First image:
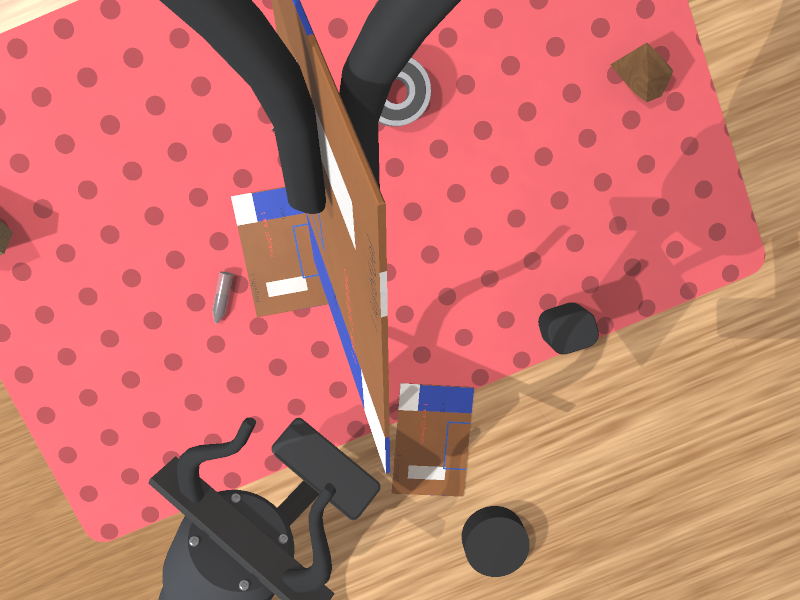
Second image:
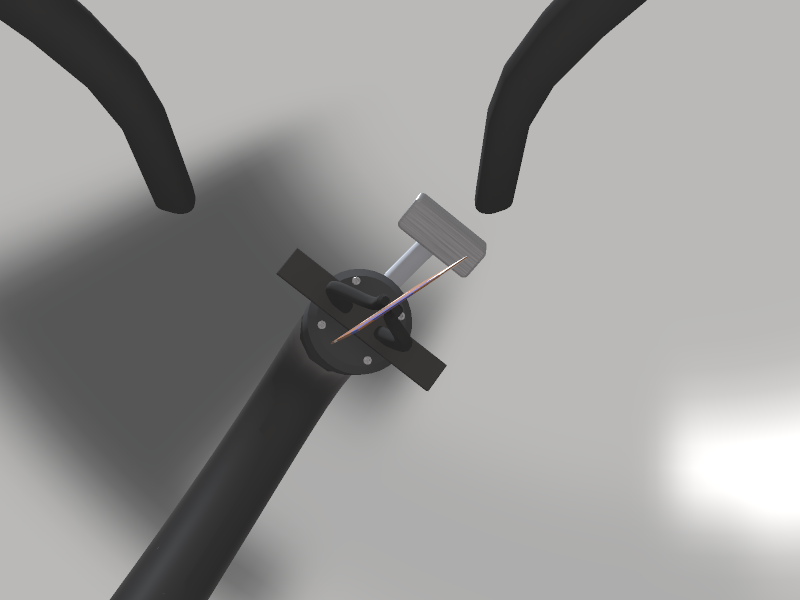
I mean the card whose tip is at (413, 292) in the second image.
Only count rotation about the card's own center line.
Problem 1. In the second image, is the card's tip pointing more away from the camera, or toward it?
toward
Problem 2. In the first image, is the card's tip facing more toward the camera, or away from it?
away
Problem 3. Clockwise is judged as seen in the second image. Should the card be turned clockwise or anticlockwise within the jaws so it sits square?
anticlockwise
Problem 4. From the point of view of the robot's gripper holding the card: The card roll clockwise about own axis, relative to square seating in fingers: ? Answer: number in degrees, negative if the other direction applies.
-18.6
